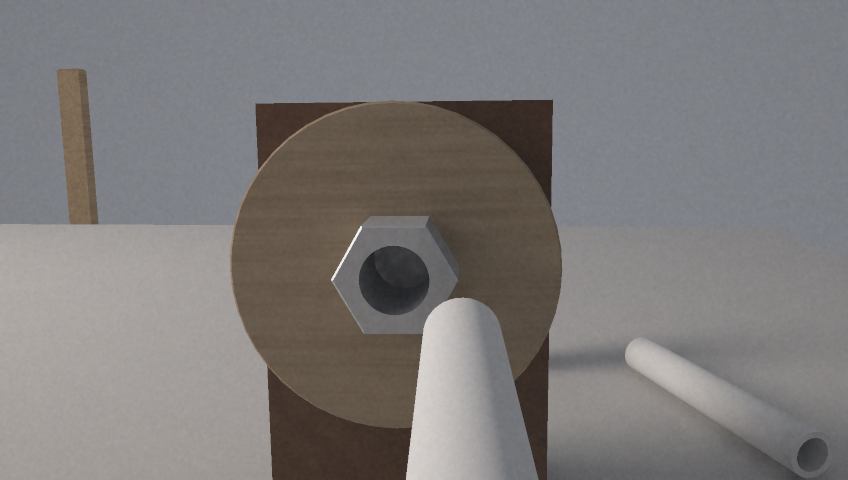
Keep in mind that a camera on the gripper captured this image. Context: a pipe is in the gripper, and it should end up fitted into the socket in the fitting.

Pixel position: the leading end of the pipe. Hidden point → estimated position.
[462, 335]
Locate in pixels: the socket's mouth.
[394, 280]
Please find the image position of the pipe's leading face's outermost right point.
[501, 336]
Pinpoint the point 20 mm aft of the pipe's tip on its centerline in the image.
[465, 380]
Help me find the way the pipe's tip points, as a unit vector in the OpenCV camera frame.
[0.03, -0.16, 0.99]
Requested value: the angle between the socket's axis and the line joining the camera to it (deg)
13.4°
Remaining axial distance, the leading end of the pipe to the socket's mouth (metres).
Can't tell exactly when looking along the axis: about 0.0110 to 0.0250 m. A side view would settle it.
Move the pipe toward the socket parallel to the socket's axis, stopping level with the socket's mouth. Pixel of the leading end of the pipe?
[462, 307]
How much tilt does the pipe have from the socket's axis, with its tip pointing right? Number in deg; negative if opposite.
-1.4
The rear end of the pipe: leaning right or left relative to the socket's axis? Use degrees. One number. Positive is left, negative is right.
-1.4
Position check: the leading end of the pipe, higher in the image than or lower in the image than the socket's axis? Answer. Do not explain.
lower
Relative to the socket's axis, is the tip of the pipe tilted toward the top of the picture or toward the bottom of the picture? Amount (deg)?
up, 0.5°
